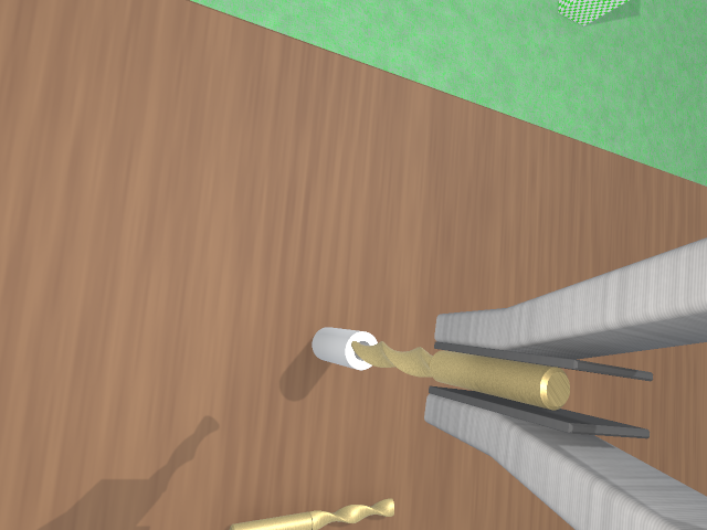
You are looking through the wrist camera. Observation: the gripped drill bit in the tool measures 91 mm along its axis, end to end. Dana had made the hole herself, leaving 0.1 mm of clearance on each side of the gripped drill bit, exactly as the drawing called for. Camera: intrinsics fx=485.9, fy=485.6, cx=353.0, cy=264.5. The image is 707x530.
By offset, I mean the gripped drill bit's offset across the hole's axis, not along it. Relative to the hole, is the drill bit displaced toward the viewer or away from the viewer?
Toward the viewer
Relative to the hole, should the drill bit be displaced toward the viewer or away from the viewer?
Away from the viewer
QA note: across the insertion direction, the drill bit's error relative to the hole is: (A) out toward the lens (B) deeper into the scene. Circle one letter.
A
